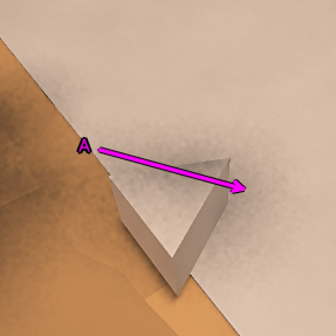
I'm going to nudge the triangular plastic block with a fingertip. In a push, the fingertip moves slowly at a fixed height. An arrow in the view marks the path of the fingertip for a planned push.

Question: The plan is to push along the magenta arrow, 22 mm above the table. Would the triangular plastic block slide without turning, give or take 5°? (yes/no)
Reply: no
